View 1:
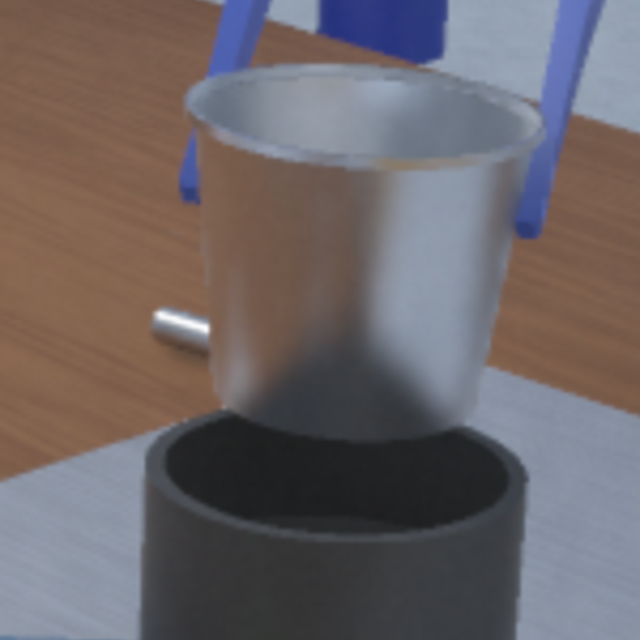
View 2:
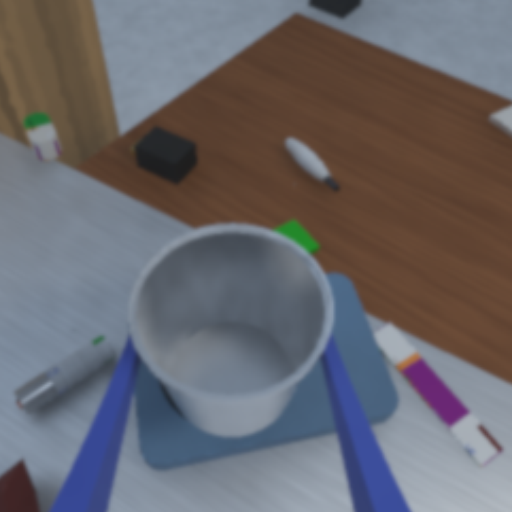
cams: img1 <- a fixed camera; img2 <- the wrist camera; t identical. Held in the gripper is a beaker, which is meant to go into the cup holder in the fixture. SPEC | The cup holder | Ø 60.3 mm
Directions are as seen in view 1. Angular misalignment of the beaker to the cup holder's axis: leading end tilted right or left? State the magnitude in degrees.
Left, 1 deg

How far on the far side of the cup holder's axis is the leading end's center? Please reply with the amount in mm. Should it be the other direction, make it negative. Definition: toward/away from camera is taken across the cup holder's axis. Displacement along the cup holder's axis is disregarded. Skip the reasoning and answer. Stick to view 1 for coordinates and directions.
31.5

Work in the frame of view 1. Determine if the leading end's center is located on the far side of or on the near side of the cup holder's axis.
Far side
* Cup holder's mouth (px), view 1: (336, 467)
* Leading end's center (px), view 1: (345, 392)
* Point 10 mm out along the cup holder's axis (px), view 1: (339, 413)
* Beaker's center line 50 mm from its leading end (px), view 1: (363, 130)
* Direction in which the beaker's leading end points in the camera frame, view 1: [-0.05, 0.94, 0.33]
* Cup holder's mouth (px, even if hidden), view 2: (222, 309)
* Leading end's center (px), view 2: (232, 374)
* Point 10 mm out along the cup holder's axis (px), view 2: (222, 297)
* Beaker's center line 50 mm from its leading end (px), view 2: (230, 308)
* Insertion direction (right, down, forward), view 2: [-0.03, 0.61, 0.79]
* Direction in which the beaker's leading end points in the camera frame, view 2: [-0.01, 0.61, 0.79]
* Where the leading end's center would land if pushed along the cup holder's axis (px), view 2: (232, 377)
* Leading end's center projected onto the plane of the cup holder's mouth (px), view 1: (344, 405)
